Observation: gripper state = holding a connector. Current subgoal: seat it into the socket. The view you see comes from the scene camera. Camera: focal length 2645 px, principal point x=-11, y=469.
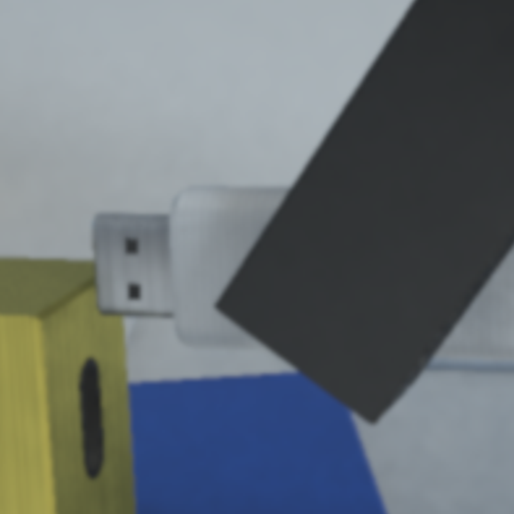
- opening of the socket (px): x=91, y=418
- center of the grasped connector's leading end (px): x=98, y=264
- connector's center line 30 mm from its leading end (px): x=475, y=274
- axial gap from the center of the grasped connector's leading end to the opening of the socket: 1.6 mm
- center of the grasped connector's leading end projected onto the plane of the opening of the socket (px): x=80, y=263
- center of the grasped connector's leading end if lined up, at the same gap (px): x=110, y=419
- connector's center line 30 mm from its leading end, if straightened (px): x=471, y=277
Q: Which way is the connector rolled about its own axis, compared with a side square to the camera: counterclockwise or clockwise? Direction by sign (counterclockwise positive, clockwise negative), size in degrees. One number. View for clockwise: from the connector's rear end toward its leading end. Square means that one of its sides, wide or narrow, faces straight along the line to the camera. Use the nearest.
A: 15
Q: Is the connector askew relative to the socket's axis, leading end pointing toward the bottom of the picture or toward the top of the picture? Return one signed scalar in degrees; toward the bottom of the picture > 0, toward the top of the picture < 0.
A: 0
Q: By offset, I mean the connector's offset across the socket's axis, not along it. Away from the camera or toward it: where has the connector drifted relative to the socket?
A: Toward it
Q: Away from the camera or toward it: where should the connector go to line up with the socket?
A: Away from it
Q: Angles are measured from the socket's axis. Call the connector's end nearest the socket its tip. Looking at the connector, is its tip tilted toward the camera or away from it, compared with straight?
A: toward
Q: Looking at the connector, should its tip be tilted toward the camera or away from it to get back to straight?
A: away
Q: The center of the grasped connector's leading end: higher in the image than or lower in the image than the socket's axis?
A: higher
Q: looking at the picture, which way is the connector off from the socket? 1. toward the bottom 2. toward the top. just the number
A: 2
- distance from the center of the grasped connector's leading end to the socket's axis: 13.0 mm
